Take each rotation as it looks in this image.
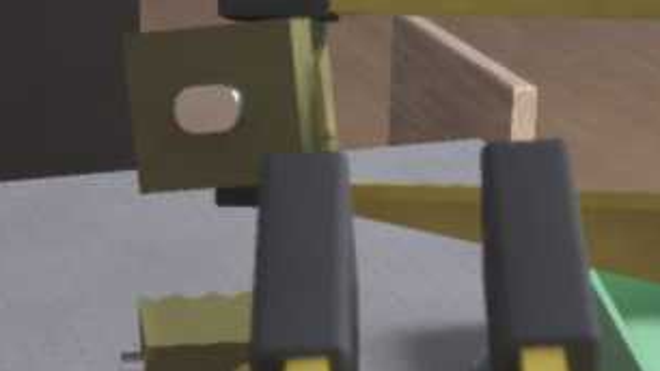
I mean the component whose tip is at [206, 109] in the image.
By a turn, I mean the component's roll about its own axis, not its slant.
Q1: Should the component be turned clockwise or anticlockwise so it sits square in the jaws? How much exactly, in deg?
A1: Clockwise, 6.1 deg
